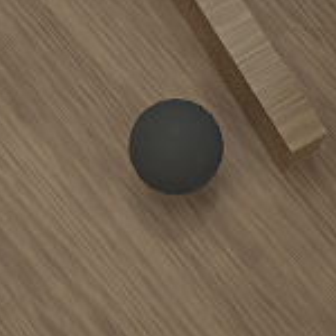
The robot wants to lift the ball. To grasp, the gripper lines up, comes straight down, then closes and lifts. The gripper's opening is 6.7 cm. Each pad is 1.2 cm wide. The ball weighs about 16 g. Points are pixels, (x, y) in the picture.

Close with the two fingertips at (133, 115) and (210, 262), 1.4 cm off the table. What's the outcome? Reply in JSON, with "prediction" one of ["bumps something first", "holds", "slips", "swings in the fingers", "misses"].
{"prediction": "holds"}
